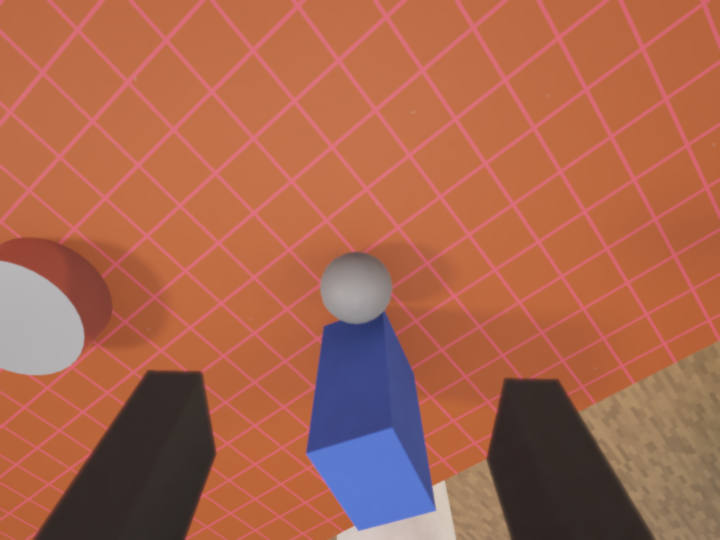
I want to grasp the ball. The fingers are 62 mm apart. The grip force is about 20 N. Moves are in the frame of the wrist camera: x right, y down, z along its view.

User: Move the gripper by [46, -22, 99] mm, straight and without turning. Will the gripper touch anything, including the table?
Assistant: Yes
